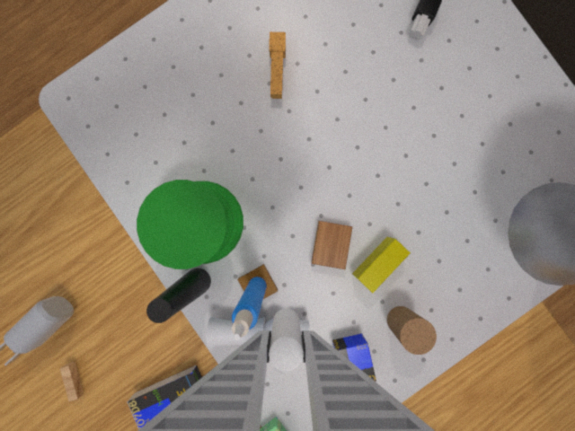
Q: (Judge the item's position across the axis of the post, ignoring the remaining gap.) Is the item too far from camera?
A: No

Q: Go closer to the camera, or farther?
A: Farther.

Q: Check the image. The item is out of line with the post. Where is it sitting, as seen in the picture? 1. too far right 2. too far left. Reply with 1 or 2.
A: 1

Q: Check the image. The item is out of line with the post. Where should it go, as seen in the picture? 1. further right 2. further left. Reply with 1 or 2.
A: 2
